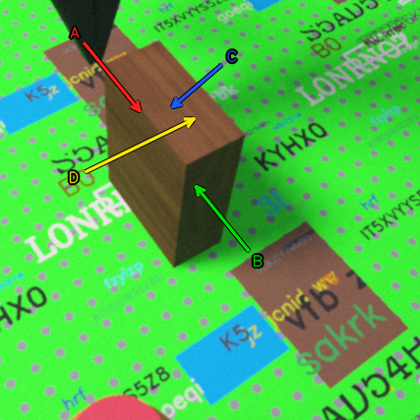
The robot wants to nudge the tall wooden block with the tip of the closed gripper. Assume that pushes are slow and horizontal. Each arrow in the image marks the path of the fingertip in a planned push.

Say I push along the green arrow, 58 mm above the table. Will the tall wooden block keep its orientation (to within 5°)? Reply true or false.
true
